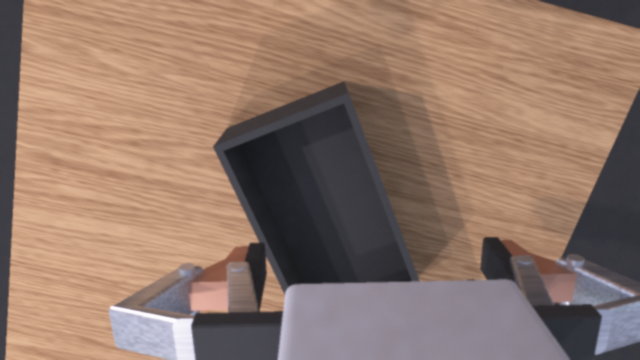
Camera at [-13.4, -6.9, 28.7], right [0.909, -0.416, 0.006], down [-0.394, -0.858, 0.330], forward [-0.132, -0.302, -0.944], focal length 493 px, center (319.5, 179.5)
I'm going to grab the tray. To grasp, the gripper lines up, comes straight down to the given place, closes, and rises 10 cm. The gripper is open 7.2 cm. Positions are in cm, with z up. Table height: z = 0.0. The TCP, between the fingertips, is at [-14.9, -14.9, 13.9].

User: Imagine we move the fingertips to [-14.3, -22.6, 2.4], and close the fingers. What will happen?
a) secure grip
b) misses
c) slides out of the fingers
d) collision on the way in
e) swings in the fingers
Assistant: a

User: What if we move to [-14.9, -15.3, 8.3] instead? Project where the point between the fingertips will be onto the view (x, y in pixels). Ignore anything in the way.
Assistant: [363, 204]

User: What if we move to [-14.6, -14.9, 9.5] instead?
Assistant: [370, 203]

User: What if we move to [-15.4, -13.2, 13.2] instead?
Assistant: [339, 210]

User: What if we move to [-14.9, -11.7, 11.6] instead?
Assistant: [332, 153]

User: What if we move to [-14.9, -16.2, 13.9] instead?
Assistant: [388, 287]

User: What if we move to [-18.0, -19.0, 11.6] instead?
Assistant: [337, 338]

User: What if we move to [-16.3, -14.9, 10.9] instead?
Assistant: [334, 232]
